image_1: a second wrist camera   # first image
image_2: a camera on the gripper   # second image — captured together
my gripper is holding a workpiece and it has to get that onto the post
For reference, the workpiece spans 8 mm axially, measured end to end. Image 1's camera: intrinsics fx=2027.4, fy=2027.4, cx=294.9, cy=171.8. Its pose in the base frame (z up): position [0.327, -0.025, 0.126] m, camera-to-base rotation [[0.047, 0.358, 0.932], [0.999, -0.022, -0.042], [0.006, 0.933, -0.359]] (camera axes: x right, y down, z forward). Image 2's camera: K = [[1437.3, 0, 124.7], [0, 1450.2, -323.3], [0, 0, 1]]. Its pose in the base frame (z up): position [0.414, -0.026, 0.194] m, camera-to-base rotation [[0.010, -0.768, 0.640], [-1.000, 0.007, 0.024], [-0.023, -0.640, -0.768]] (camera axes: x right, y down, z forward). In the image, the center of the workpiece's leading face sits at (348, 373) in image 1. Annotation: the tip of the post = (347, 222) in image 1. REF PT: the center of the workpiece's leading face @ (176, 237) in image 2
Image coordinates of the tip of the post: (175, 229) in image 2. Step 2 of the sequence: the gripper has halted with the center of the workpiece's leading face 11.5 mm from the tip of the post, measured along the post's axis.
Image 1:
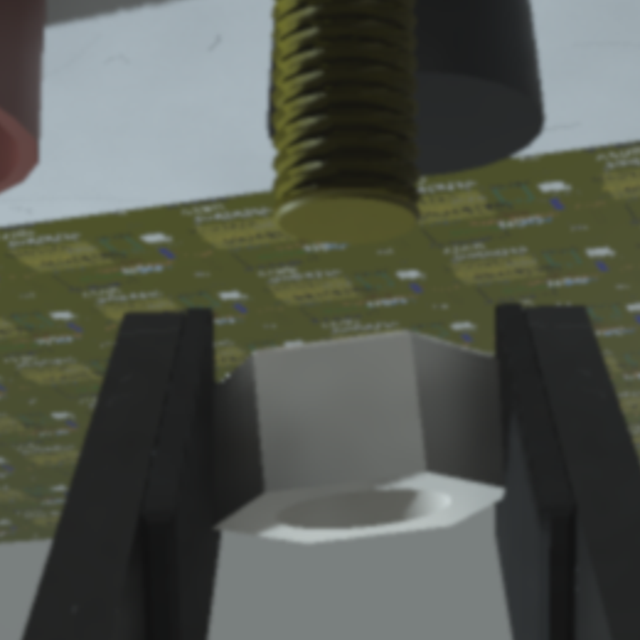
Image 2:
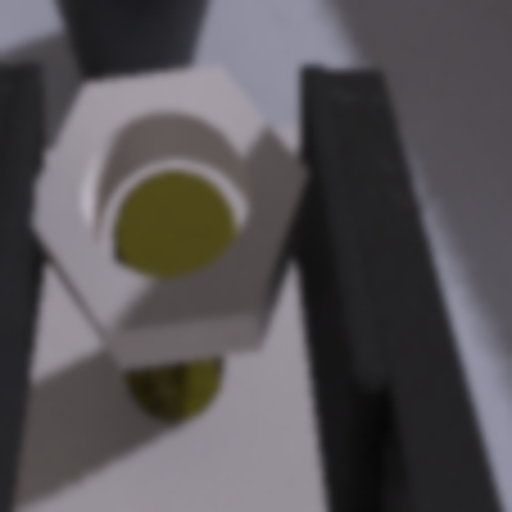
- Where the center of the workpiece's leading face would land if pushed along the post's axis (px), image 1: (346, 198)
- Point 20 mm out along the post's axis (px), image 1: (351, 525)

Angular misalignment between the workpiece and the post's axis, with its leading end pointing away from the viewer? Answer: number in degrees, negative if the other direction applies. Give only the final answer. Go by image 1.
0
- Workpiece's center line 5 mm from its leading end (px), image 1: (357, 453)

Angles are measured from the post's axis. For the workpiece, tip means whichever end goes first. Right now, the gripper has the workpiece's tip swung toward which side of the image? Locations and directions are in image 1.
Left
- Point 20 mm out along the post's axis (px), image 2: (176, 124)
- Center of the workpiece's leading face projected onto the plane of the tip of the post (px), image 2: (175, 290)

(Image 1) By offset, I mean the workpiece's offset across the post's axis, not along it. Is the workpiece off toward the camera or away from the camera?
toward the camera

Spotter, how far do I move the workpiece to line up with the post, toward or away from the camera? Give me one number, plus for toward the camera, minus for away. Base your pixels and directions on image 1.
-4 mm
